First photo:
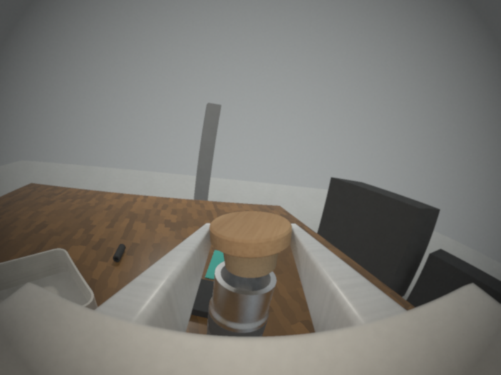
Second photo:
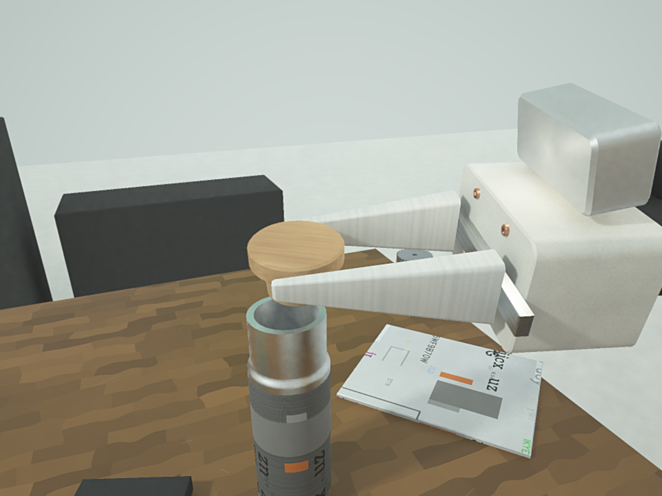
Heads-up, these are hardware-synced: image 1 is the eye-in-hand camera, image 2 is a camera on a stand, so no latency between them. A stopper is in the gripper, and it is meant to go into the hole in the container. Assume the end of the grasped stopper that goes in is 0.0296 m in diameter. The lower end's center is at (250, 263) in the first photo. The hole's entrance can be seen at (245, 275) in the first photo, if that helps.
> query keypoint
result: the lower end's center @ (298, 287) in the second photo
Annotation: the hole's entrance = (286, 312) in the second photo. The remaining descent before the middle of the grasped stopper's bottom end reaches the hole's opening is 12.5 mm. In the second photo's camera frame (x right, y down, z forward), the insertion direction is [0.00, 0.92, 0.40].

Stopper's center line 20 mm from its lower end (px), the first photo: (250, 229)
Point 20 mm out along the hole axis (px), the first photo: (251, 246)
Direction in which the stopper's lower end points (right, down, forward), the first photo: [0.00, 0.98, 0.19]
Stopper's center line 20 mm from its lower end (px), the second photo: (296, 249)
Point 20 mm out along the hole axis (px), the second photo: (284, 273)
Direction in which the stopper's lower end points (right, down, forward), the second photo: [0.00, 0.84, 0.54]
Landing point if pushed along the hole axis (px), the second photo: (299, 311)
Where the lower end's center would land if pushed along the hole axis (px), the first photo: (247, 280)
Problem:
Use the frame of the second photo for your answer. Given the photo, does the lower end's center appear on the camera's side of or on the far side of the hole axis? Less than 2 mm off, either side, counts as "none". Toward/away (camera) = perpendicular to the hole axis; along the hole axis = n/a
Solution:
none
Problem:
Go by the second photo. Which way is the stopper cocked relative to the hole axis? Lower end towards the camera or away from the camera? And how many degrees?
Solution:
Away, 9°
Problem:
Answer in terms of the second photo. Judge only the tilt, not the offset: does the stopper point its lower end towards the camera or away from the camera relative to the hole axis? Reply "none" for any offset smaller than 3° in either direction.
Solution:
Away
